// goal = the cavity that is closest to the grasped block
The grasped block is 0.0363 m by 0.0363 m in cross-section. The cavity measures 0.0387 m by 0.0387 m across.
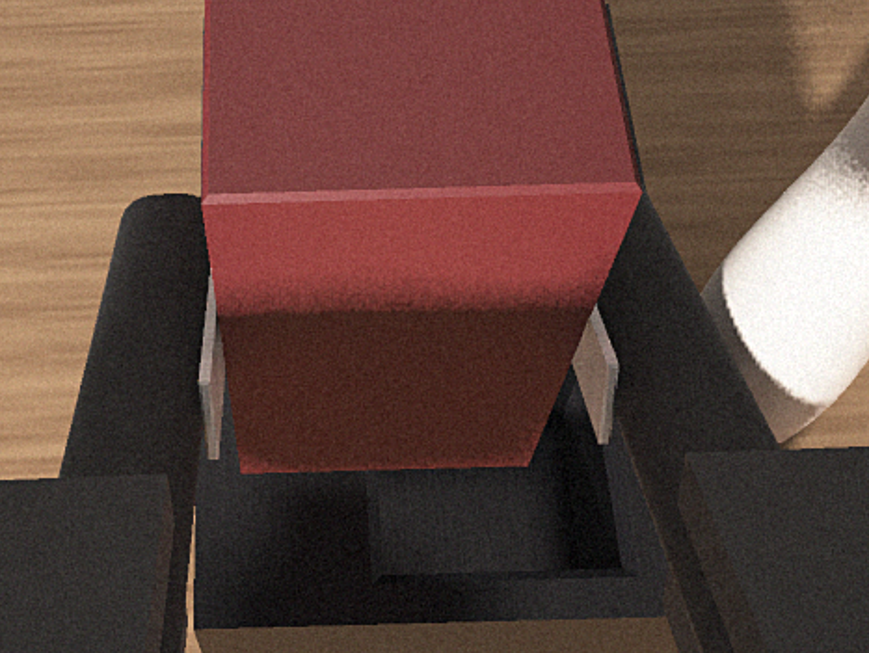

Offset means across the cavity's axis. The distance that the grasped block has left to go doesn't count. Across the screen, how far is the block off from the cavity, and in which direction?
20.1 mm to the left
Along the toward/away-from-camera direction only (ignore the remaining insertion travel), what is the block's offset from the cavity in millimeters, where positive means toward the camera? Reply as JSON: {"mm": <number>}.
{"mm": 7.8}
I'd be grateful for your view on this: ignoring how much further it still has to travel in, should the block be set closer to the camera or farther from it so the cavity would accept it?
farther
